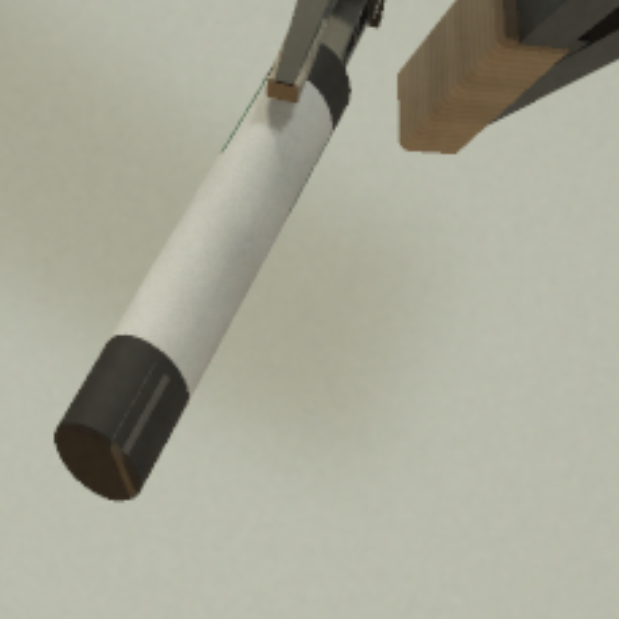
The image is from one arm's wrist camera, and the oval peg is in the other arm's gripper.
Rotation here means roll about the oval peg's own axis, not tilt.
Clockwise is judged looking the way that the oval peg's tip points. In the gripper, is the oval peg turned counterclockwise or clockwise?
clockwise
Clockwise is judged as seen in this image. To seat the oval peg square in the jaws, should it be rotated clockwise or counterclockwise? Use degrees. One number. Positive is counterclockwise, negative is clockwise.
-12.8
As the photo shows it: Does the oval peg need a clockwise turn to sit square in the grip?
yes
